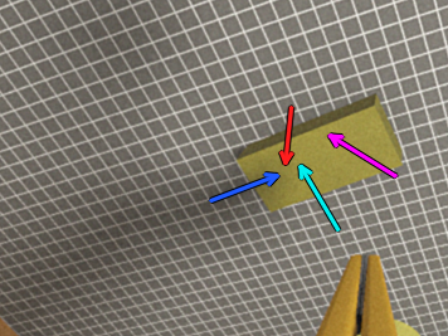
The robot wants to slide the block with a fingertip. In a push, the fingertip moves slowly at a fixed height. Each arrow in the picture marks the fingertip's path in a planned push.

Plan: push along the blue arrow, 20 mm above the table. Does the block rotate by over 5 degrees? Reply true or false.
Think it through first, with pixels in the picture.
The push goes from (211, 200) to (276, 175).
In the picture, it goes mostly right.
The center of mass is at (322, 154). Projected to the push's height, it's at (320, 159).
The push's line passes through the center of mass.
Pushing right, through the center of mass, slides it with almost no turn.
Answer: false
